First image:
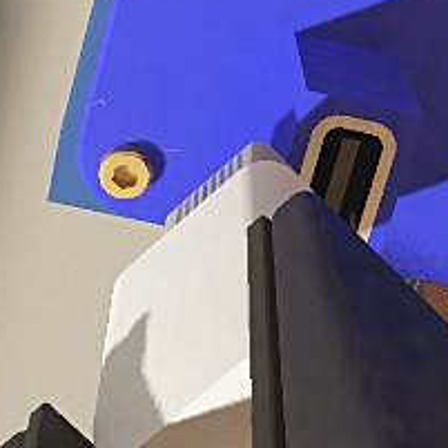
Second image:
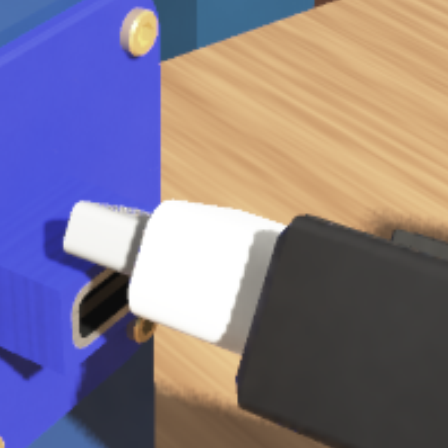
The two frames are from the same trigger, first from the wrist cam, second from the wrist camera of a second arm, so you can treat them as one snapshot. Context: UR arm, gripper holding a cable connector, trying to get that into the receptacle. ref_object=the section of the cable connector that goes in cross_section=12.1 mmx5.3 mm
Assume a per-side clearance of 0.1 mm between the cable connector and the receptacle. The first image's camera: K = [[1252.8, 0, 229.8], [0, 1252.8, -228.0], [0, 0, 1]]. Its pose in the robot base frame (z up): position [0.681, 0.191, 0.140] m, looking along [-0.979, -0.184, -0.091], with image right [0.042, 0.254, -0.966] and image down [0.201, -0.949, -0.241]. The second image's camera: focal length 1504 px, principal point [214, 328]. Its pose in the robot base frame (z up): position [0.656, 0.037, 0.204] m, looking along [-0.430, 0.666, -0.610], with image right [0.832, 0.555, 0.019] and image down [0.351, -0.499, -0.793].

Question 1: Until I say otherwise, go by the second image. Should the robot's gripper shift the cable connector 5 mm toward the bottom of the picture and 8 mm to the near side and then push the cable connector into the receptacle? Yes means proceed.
No. That move goes the wrong way. Turn the cable connector 32° counterclockwise, as seen from its rear end. Shift the cable connector 5 mm toward the bottom of the picture and 8 mm to the far side. Then push it straight in.
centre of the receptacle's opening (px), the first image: [338, 192]
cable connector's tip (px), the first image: [229, 197]
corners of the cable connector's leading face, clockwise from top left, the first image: [160, 220], [259, 133], [299, 174], [201, 259]
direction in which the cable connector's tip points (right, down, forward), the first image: [0.00, -0.19, 0.98]
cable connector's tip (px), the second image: [100, 229]
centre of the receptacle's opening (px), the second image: [115, 292]
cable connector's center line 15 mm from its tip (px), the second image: [226, 274]
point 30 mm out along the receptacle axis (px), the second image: [367, 398]
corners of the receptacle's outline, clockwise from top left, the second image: [77, 300], [149, 243], [149, 285], [79, 342]
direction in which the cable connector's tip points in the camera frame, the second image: [-0.83, -0.32, 0.46]
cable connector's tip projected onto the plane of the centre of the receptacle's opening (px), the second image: [97, 228]
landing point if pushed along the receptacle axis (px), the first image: [229, 195]
